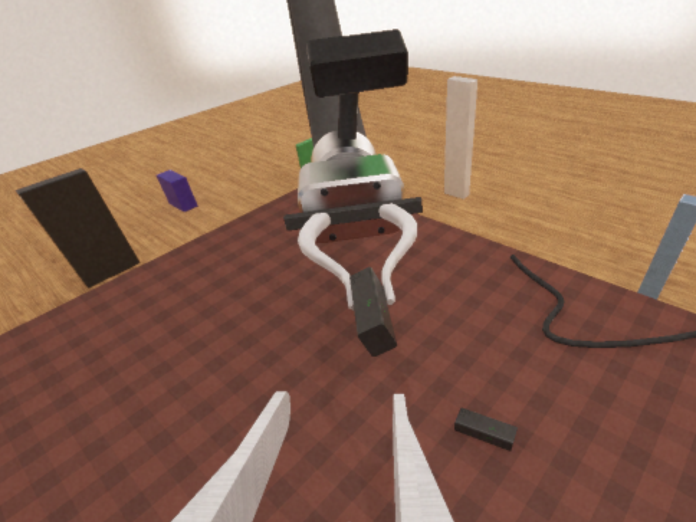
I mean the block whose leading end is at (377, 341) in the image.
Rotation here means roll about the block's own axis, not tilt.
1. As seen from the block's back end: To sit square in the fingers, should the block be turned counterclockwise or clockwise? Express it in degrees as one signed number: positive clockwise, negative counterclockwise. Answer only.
-21
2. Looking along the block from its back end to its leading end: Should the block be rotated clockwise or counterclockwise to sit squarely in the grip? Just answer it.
Counterclockwise
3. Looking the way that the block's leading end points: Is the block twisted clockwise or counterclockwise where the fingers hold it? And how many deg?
21° clockwise
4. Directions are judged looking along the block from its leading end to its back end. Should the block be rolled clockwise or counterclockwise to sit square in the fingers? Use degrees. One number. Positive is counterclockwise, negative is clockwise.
-21
